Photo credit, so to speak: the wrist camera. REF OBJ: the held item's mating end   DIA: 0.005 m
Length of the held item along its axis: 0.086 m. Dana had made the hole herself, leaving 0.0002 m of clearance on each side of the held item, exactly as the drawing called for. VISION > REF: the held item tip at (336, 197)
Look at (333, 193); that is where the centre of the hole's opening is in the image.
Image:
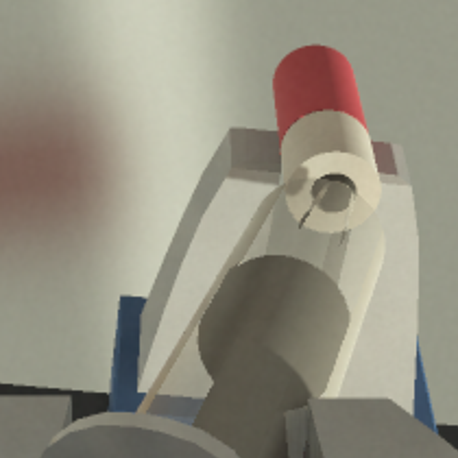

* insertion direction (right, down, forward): [0.02, -0.54, 0.84]
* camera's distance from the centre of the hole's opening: 14.5 cm

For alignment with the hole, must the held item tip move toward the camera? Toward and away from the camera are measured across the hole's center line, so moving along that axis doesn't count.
no

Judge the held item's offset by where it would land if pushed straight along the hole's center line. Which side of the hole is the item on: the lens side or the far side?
the lens side

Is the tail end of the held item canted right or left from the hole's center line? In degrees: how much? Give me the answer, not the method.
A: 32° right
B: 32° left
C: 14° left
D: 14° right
C

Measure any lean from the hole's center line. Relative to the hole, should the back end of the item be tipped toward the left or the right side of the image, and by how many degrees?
Toward the right side, 14 degrees
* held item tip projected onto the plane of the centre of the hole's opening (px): (335, 187)
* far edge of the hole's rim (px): (336, 212)

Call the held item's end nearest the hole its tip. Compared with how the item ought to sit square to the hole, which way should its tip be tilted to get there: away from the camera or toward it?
Toward it

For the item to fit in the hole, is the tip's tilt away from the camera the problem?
Yes
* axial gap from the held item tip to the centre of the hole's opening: 2.2 mm
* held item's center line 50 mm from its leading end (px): (226, 437)
